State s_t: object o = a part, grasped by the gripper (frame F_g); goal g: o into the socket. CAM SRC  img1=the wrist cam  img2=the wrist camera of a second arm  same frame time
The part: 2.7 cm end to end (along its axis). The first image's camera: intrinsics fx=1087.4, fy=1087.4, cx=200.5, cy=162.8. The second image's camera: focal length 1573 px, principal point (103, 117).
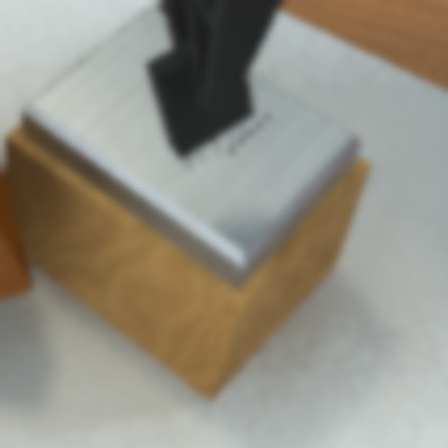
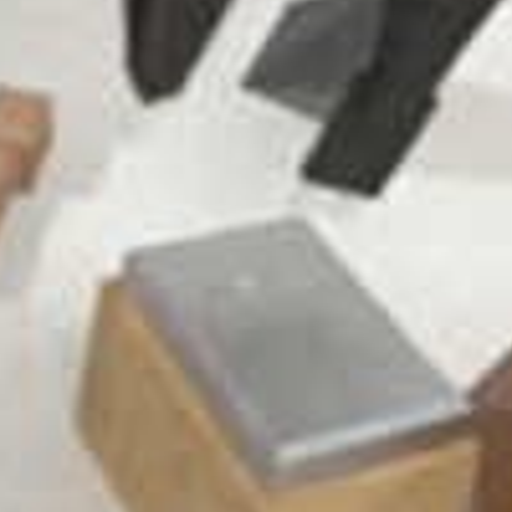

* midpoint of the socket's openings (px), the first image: (249, 133)
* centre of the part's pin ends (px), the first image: (217, 153)
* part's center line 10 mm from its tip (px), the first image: (208, 116)
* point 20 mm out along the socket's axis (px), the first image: (265, 53)
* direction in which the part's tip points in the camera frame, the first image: [0.14, 0.54, 0.83]
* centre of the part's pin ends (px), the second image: (320, 214)
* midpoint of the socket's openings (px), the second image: (241, 287)
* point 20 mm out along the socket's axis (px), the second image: (266, 187)
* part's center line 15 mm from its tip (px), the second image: (363, 144)
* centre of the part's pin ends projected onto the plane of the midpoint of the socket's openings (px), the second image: (307, 262)
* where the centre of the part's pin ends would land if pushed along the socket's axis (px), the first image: (211, 189)
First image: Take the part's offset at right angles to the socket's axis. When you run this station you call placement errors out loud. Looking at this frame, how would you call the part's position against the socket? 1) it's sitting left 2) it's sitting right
1
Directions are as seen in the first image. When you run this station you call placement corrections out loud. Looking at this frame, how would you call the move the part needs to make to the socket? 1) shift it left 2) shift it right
2
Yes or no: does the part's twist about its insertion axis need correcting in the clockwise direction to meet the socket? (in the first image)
No
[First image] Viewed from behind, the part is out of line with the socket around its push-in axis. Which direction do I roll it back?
Counterclockwise
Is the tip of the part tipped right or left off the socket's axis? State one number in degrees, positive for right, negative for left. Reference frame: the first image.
+12
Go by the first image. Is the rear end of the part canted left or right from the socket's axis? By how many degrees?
left, 12°
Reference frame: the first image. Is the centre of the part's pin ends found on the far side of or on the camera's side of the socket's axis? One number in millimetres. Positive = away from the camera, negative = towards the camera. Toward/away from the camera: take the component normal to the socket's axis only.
-13.4
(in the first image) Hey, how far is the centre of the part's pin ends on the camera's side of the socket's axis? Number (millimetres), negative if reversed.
+13.4
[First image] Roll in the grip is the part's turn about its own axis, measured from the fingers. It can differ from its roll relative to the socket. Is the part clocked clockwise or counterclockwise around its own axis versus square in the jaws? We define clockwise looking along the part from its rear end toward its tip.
counterclockwise
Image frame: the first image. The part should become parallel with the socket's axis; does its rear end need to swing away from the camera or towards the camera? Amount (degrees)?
away, 7°
